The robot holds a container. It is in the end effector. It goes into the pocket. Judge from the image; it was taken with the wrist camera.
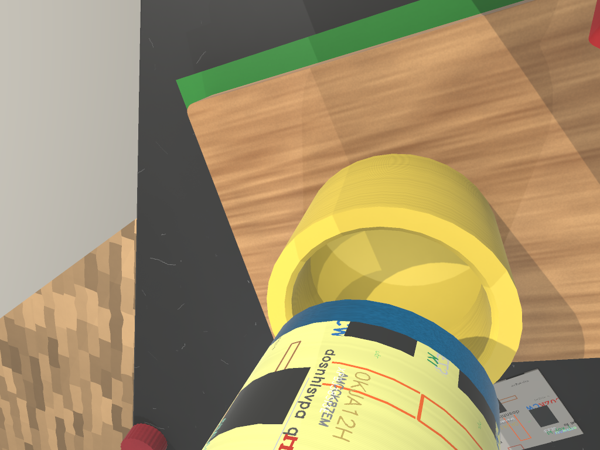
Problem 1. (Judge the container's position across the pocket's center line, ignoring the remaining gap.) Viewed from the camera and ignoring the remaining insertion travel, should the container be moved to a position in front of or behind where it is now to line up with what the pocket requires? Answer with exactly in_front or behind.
in_front
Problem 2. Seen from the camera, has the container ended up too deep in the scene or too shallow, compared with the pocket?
Too deep
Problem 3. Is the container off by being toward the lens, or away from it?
Away from the lens, 1 mm.
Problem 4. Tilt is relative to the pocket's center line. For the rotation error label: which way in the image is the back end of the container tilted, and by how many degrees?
Left, 6.5°
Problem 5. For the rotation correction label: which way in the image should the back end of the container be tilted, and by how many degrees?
Right, 6.5°
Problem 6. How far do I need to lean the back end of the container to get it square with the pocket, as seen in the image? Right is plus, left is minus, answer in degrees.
6.5°
